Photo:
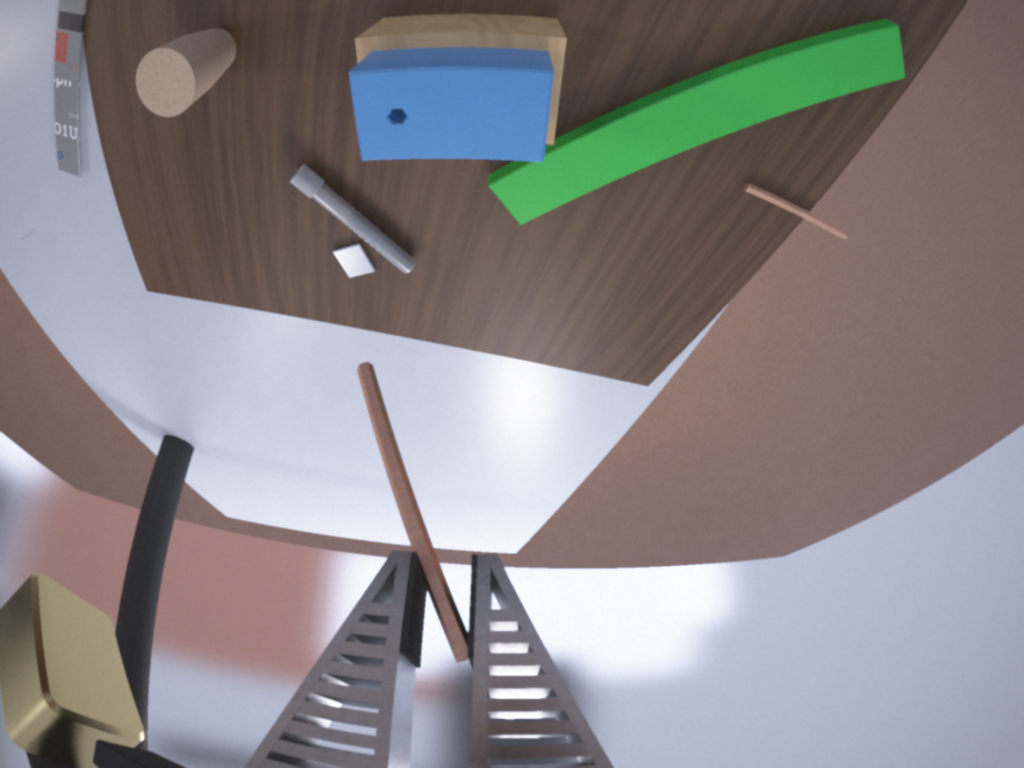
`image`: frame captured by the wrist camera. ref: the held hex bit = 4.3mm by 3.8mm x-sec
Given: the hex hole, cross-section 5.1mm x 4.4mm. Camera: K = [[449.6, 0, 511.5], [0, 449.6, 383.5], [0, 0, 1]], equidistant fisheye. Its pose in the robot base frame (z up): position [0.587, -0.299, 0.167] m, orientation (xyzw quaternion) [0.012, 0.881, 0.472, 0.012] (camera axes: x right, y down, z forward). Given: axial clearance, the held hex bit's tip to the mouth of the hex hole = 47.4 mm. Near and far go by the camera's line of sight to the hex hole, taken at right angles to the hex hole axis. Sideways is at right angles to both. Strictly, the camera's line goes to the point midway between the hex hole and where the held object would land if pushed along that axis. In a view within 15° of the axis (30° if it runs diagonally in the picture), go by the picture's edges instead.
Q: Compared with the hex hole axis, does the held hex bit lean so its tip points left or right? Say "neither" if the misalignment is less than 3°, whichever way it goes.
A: left
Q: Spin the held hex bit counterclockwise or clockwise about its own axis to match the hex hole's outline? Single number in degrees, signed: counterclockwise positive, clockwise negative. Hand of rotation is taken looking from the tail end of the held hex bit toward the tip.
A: -2.5
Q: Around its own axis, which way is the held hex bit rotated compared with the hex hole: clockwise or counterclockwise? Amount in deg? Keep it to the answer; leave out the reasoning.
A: 2.5° counterclockwise
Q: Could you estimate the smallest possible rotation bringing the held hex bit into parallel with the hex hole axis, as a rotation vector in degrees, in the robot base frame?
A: [2, 24, 0]
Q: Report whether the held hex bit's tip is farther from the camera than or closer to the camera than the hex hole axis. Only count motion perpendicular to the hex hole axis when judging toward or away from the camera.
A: farther
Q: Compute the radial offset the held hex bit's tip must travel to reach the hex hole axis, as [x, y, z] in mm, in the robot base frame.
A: [-8.6, -43.6, 0.0]
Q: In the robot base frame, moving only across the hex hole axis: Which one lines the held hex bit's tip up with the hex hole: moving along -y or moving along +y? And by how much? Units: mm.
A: 43.6 mm -y
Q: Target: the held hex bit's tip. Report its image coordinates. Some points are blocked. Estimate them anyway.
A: (364, 366)
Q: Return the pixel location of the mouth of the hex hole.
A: (397, 116)
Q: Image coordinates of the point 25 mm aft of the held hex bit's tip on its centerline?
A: (389, 451)
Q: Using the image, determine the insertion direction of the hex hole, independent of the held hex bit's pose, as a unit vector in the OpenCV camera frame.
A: [0.01, -0.83, 0.55]
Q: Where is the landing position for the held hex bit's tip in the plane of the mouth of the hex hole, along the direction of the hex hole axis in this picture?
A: (396, 245)
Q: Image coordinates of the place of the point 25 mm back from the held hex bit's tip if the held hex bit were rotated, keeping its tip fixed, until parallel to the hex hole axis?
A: (345, 457)
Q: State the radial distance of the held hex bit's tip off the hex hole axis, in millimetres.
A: 44.5
